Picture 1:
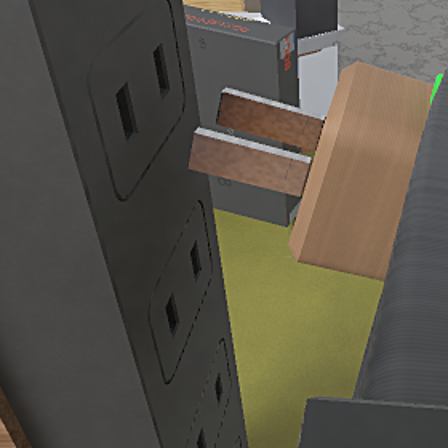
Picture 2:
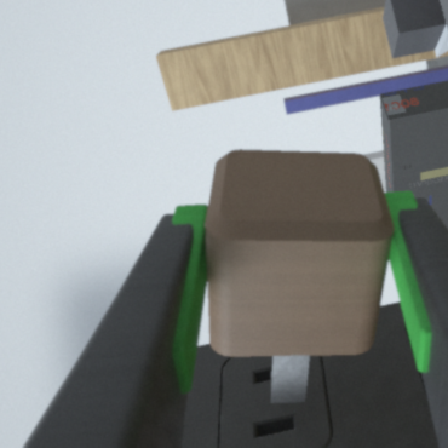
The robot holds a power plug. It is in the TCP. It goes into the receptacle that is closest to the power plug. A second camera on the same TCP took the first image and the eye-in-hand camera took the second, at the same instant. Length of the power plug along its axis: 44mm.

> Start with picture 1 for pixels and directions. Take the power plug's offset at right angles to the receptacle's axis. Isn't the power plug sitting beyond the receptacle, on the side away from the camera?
Yes

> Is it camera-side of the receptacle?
No.

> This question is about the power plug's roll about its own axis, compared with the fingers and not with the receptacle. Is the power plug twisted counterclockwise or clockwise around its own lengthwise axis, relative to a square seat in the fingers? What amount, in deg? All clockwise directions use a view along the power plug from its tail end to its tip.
0°

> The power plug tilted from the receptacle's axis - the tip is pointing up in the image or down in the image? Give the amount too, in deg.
13° up

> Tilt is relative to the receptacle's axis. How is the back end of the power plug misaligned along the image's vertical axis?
Tilted down

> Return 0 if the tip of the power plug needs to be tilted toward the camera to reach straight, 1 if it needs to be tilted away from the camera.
1

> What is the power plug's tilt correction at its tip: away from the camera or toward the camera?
The tip needs 5° away from the camera.

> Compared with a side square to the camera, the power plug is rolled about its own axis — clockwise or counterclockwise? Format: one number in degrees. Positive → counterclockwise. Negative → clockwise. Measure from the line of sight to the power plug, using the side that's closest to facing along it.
34
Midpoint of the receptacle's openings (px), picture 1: (145, 91)
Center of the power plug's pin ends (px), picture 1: (205, 125)
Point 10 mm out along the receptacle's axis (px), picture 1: (218, 96)
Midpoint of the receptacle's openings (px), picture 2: (273, 398)
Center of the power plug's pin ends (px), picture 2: (287, 371)
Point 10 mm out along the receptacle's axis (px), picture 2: (262, 365)
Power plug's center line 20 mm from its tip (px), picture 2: (292, 296)
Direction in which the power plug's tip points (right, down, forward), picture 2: [-0.09, 0.85, 0.51]
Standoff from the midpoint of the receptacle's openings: 8.1 mm
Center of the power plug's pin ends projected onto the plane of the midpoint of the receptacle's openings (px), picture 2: (295, 398)
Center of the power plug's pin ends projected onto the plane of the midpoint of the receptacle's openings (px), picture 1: (148, 122)

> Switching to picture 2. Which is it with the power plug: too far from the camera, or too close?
Too close to the camera, 2.0 mm.

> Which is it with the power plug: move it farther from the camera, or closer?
Move it farther from the camera, 2.0 mm.
